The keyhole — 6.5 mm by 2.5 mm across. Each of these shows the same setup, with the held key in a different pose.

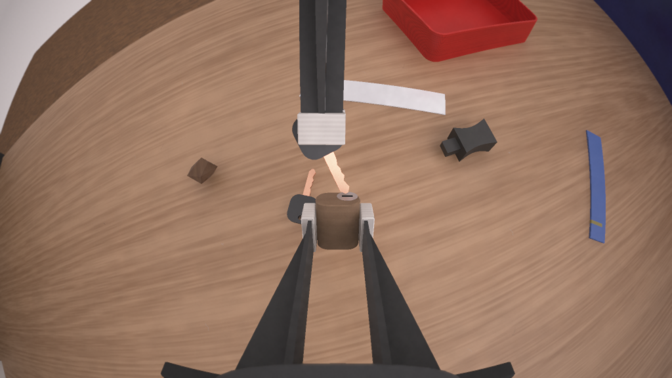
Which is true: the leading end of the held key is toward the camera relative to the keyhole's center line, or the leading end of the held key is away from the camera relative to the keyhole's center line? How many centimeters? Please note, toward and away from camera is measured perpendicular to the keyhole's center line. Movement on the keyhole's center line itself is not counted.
away, 0.28 cm
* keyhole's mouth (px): (347, 196)
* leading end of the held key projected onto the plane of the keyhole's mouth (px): (346, 194)

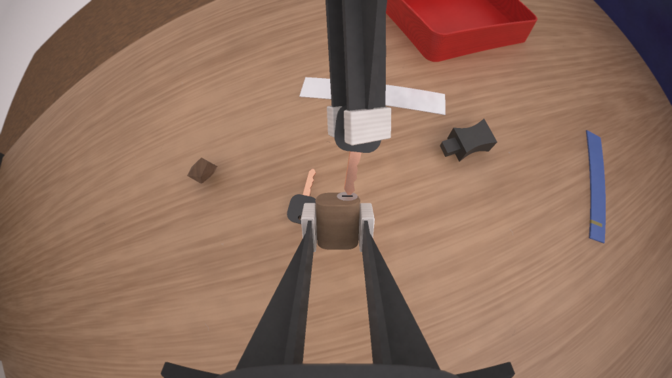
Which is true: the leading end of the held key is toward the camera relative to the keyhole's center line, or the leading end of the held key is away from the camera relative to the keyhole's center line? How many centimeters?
toward, 0.07 cm
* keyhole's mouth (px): (347, 196)
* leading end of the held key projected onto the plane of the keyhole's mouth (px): (348, 196)

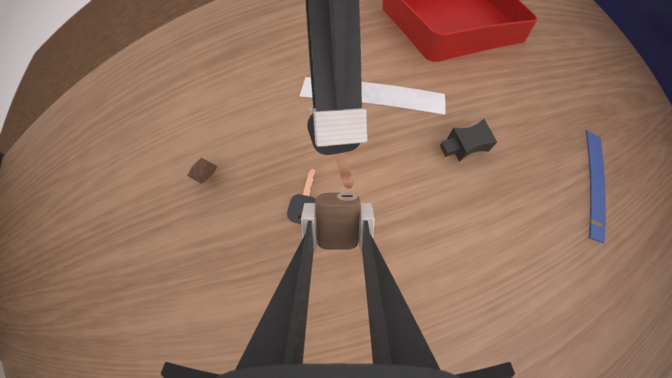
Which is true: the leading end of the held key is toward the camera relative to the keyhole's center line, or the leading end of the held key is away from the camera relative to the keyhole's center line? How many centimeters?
away, 0.50 cm
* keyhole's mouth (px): (347, 196)
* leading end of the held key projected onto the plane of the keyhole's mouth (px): (349, 192)

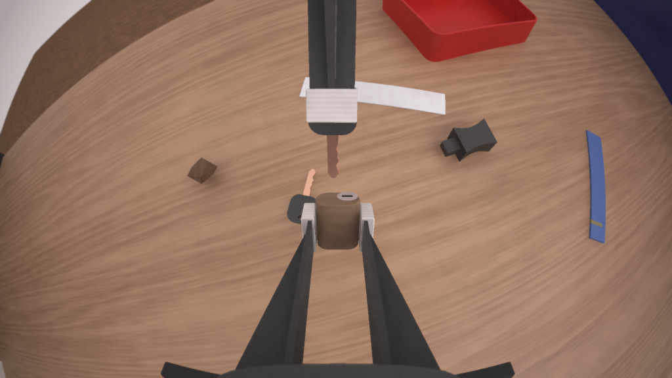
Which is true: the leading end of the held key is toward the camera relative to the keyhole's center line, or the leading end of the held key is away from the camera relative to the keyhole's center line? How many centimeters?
away, 0.13 cm
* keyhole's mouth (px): (347, 196)
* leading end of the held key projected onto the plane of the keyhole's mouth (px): (333, 195)

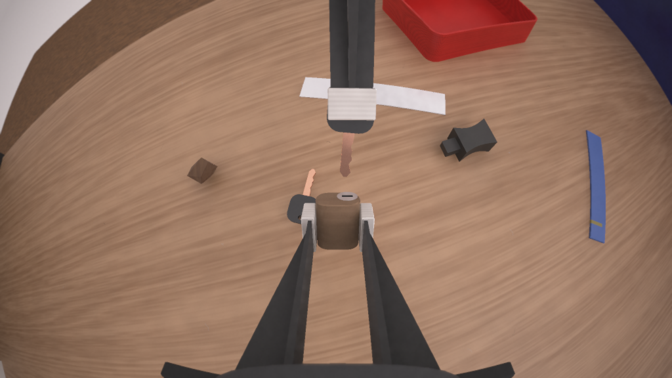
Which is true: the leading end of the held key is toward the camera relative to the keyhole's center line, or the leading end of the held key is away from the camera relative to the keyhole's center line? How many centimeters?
away, 0.30 cm
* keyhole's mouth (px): (347, 196)
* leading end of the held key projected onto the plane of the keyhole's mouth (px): (344, 193)

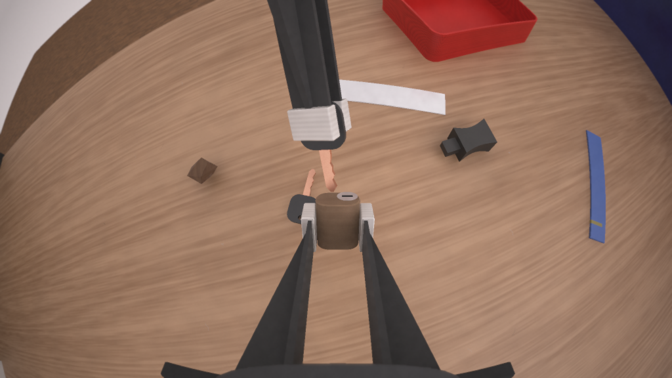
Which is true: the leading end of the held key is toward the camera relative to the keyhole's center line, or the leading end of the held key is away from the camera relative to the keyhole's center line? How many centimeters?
toward, 0.07 cm
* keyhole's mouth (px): (347, 196)
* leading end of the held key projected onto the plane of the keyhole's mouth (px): (332, 196)
